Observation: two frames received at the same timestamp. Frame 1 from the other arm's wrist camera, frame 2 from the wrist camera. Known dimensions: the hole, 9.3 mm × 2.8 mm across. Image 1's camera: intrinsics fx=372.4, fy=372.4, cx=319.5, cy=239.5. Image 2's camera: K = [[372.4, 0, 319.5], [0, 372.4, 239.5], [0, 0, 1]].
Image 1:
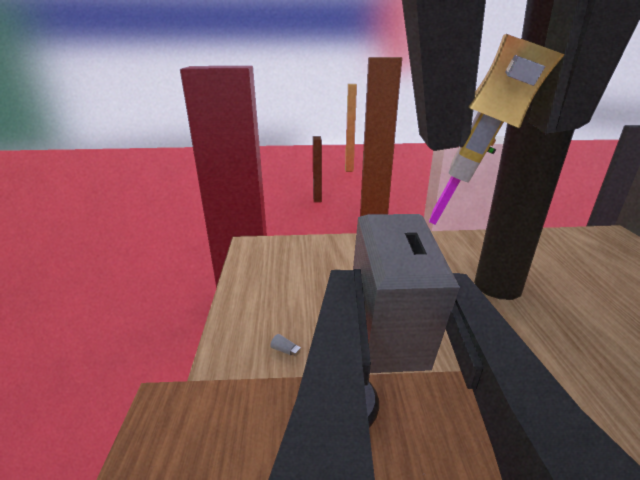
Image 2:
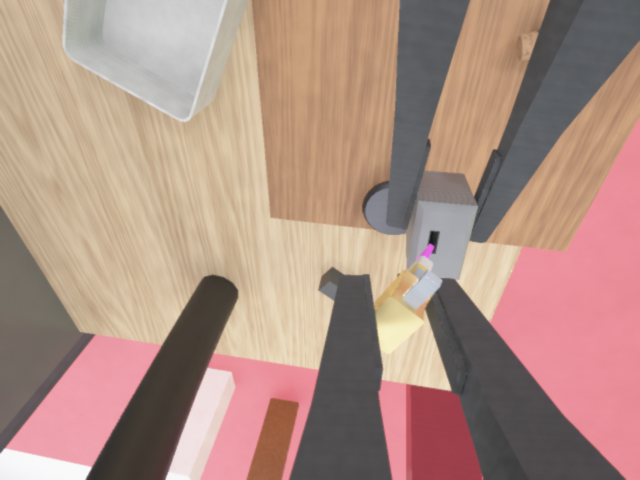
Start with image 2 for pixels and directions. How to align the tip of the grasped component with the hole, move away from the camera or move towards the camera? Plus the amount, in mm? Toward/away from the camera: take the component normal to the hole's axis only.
Away, 1 mm
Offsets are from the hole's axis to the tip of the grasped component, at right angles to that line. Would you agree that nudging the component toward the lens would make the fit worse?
Yes
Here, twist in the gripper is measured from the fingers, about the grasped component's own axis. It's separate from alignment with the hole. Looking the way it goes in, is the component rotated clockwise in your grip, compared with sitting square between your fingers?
Yes
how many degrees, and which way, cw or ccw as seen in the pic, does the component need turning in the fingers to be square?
26° ccw
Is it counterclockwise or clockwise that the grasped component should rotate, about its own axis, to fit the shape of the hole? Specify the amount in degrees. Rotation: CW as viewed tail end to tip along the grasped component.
Counterclockwise, 27 deg
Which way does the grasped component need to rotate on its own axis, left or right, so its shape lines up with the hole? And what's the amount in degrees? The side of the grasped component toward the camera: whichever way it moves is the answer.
Left, 27 deg
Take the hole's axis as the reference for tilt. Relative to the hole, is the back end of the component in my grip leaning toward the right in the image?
No
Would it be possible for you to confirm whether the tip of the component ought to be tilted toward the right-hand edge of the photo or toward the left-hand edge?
It ought to be tilted toward the left-hand edge.
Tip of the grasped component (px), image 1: x=433, y=217
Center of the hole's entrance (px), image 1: x=415, y=243
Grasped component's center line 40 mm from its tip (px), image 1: x=521, y=60
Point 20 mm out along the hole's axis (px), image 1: x=429, y=179
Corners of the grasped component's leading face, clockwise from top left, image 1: x=432, y=210, x=438, y=213, x=435, y=225, x=428, y=222
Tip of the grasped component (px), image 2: x=425, y=252
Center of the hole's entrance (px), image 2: x=432, y=242
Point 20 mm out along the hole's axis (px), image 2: x=436, y=271
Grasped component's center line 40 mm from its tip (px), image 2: x=392, y=319
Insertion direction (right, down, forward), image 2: [0.19, -0.49, 0.85]
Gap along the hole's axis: 9 mm
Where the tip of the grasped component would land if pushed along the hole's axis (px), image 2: x=424, y=240
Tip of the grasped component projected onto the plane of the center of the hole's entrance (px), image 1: x=427, y=244
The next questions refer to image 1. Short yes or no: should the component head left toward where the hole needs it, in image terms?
Yes
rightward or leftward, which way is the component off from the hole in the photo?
rightward
